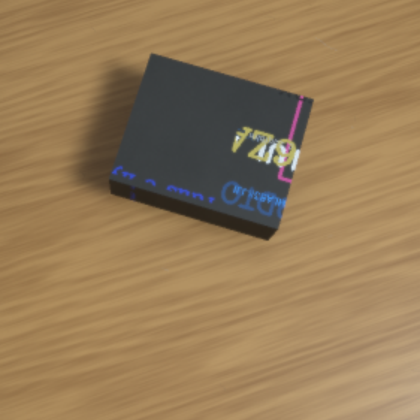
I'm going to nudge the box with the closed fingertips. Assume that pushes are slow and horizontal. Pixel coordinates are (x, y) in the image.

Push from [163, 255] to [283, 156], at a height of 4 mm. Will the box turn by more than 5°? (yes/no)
yes
